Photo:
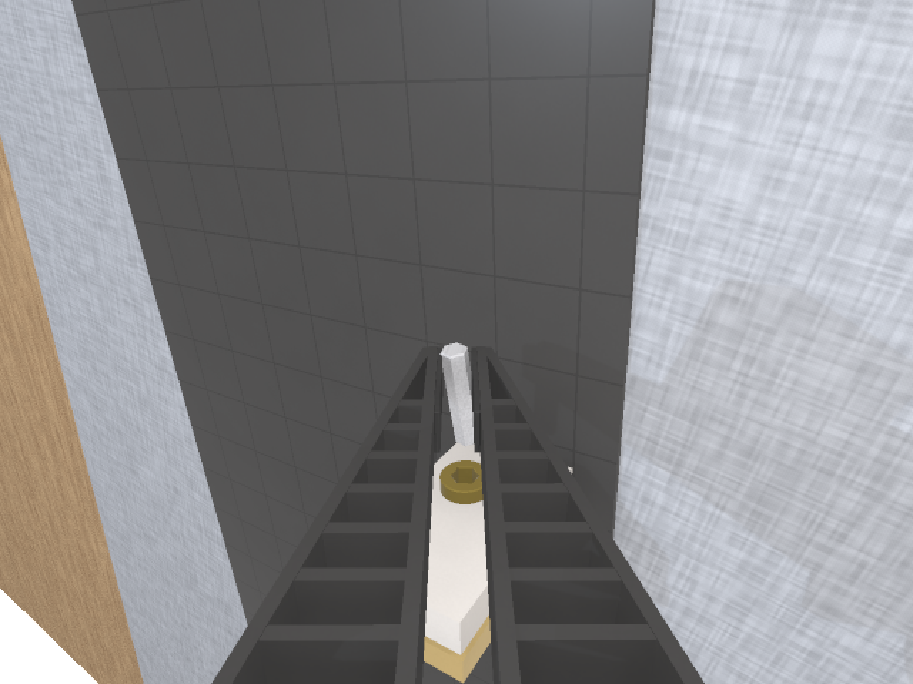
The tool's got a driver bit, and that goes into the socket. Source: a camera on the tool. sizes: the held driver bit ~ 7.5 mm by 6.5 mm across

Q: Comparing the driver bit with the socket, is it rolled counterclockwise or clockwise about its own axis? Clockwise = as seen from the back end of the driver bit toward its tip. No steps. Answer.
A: counterclockwise
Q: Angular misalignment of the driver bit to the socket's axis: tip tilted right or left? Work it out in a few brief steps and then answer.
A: Tip at (468, 438)
30 mm back along its center line: (454, 352)
If it were straight, that would be at (466, 345)
The difference has a component of 12.3 px left
At about 3.78 px/mm, that's 12.3 / 3.78 = 3.3 mm
Its back end leans asin(3.3 / 30) = 6° that way, so its tip points right
So: right
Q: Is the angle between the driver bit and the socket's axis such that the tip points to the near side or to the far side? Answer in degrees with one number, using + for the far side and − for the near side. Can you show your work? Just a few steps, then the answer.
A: If it were straight, the driver bit would be seen about 55° from end-on
It's seen about 49° from end-on
Its back end leans 55 - 49 = 6° to the near side, so its tip points to the far side
So: 6
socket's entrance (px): (465, 475)
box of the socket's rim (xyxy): [451, 467, 478, 482]
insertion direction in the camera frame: [0.03, 0.89, 0.45]
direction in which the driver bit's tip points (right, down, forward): [0.14, 0.83, 0.54]
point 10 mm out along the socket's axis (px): (464, 447)
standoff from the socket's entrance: 12.6 mm
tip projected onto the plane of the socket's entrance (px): (469, 473)
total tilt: 9 degrees
